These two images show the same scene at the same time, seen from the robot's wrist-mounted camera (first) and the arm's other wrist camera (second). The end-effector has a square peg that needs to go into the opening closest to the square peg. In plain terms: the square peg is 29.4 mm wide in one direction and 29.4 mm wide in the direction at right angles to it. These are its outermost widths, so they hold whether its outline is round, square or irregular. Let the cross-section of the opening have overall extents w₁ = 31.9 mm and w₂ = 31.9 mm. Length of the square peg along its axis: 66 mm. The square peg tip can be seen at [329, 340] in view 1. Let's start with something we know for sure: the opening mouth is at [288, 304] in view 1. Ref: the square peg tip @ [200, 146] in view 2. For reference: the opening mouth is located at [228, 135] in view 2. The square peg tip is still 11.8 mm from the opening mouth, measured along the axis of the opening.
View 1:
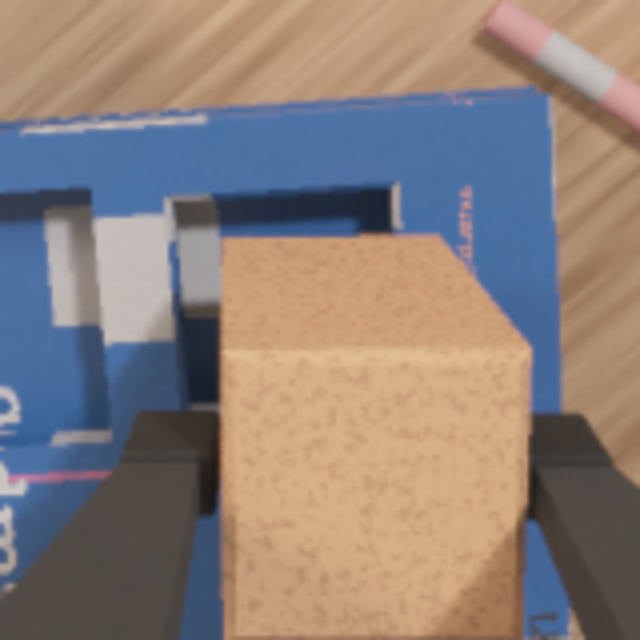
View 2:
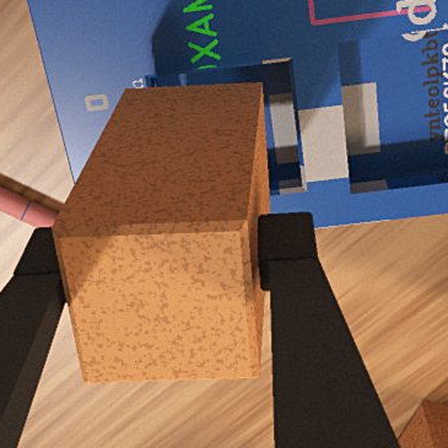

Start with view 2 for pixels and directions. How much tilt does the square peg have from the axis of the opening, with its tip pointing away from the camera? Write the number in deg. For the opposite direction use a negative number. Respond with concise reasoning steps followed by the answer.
Tip at [200, 146]
50 mm back along its center line: [172, 259]
If it were straight, that would be at [184, 257]
The difference has a component of 3.5 px farther from the camera
At about 5.04 px/mm, that's 3.5 / 5.04 = 0.7 mm
Its back end leans asin(0.7 / 50) = 1° that way, so its tip points closer to the camera
Answer: -1
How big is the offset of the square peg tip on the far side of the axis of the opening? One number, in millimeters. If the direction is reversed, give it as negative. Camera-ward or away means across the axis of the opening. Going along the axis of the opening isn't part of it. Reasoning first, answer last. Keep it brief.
View 2: tip at [200, 146], opening at [228, 135]
View 1: tip at [329, 340], opening at [288, 304]
Let g be the gap along the axis, d the offset away from view 2's camera, and s the offset to the right in view 2
s ≈ -6.1 mm
In view 2 it looks 3.0 mm out along the axis: 0.37 g + 0.93 d + 0.04 s = 3.0
In view 1 it looks 4.8 mm out along the axis: 0.22 g - 0.96 d - 0.17 s = 4.8
Solving: g = 11.8 mm, d = -1.2 mm
Answer: -1.2
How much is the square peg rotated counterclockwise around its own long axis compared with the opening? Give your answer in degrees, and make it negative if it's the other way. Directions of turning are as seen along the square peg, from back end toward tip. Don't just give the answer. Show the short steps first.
Across its tip, its midline runs from [140, 149] to [261, 144]
Matched to the opening, that would run from [141, 153] to [260, 140]
So it's rolled about 4° clockwise
Answer: -4
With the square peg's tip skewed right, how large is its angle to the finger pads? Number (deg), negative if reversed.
+3
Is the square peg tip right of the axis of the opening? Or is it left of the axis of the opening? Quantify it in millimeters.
6.1 mm left
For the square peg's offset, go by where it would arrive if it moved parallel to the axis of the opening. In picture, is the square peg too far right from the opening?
No
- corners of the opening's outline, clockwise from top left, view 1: [171, 203], [392, 189], [403, 405], [187, 416]
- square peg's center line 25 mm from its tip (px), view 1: [343, 388]
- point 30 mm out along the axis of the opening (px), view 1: [287, 356]
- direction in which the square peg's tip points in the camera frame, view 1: [0.01, -0.17, 0.99]
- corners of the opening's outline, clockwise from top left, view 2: [149, 79], [288, 62], [302, 188], [174, 203]
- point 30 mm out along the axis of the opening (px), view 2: [225, 189]
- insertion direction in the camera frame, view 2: [-0.03, -0.48, 0.88]
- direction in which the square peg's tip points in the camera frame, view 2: [0.02, -0.49, 0.87]
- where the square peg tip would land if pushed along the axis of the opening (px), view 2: [203, 127]
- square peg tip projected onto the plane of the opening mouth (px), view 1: [327, 321]
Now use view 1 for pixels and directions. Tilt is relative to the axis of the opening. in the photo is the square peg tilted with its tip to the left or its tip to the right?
left
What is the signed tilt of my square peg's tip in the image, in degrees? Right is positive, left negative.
-3°
